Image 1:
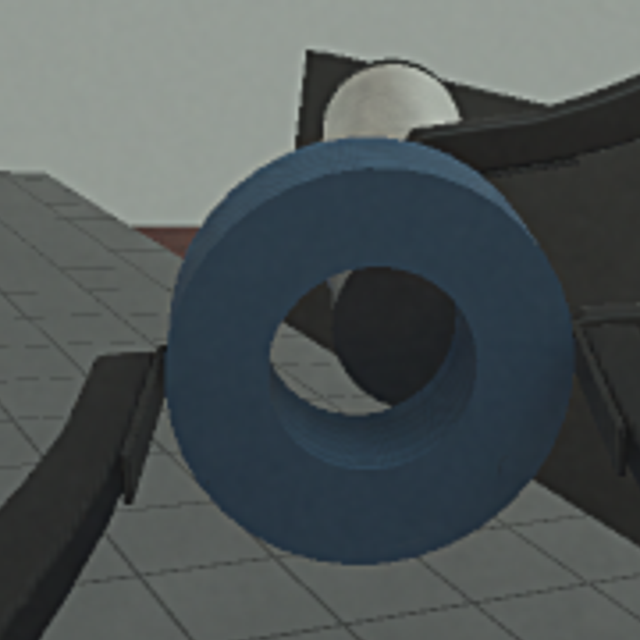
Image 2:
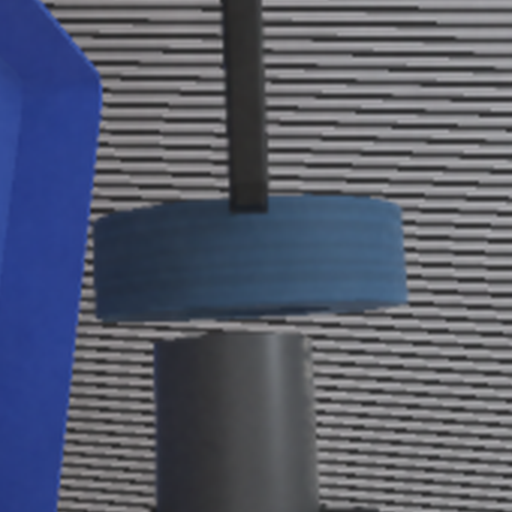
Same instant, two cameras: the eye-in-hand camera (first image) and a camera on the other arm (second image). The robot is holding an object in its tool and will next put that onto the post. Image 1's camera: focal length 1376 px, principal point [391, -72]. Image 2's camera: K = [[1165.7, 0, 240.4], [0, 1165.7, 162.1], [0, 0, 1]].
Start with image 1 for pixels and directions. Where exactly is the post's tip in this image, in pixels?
[420, 325]

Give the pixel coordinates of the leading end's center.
[360, 321]

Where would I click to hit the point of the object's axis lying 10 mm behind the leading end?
[370, 358]

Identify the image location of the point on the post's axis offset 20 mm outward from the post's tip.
[431, 402]

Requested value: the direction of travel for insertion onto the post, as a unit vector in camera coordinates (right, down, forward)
[-0.03, -0.09, 1.00]

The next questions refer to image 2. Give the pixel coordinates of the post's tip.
[232, 342]

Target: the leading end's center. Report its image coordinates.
[251, 312]

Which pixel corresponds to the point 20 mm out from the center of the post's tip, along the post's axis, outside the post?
[227, 187]

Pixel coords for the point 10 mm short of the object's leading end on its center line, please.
[247, 237]

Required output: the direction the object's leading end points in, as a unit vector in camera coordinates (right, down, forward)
[0.05, 0.98, -0.17]

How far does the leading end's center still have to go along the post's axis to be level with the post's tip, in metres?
0.004 m

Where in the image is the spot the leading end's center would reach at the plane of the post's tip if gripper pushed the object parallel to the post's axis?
[252, 347]

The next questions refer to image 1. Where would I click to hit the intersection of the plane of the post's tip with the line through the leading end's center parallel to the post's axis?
[360, 306]

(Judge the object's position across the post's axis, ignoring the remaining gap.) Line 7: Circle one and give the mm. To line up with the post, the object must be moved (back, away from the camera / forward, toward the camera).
Back, away from the camera, 3 mm

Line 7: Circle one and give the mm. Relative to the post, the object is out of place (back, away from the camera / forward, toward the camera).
Forward, toward the camera, 3 mm

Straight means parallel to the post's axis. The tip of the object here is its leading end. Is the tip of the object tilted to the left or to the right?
The tip is tilted to the left.

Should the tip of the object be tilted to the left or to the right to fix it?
The tip should be tilted to the right.

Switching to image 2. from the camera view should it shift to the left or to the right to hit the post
to the left

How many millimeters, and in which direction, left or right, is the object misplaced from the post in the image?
3 mm, right
